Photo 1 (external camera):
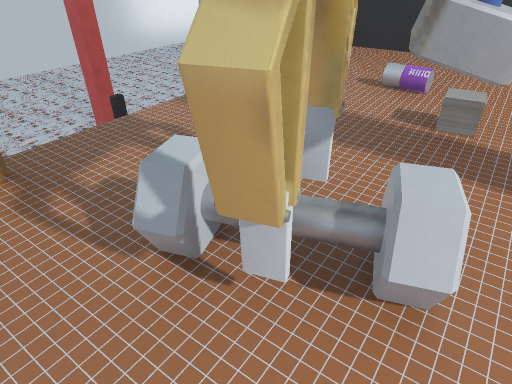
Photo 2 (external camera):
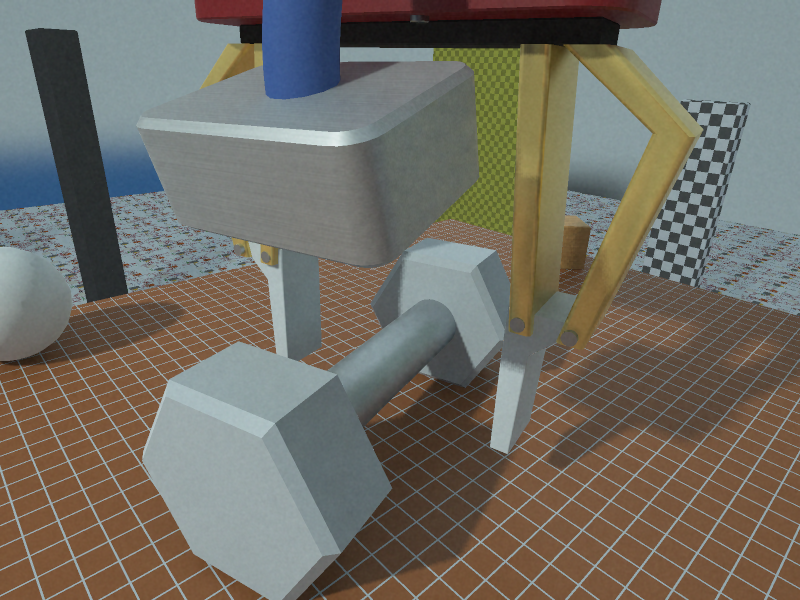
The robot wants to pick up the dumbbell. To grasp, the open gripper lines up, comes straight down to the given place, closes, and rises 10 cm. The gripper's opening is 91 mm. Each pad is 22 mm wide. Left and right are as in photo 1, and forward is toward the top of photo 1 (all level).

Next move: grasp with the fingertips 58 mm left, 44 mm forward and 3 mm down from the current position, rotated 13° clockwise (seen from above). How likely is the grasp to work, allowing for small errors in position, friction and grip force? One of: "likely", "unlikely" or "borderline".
unlikely
